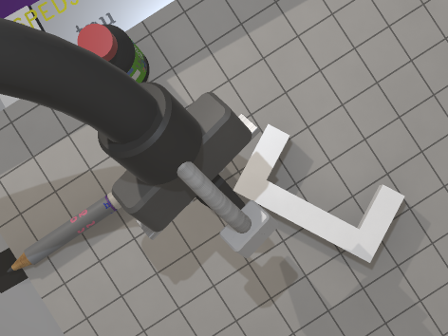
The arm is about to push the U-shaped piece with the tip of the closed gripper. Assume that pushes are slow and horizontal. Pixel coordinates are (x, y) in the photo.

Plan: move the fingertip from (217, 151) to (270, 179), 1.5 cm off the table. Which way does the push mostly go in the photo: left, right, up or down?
right

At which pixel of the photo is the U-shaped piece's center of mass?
(313, 202)

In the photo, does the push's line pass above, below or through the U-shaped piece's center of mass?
Through it

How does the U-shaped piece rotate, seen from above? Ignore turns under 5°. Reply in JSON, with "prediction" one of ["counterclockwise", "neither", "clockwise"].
{"prediction": "neither"}
